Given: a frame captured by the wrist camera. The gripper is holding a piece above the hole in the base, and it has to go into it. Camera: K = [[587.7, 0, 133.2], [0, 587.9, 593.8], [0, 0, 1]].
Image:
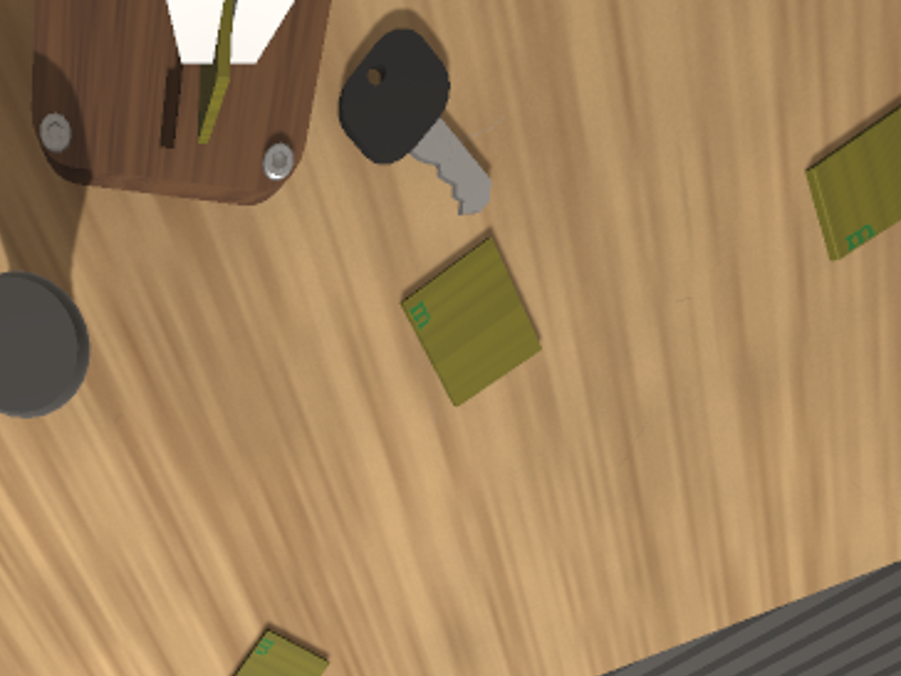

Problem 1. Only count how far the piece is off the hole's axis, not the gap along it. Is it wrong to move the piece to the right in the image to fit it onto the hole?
Yes

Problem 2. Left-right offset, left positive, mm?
-6.1 mm

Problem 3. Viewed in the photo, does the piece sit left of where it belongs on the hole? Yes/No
No

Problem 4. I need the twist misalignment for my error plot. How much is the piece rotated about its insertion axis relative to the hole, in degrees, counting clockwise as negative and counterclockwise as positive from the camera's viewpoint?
6°

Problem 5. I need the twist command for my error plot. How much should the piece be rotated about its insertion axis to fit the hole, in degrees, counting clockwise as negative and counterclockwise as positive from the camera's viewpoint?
-6°
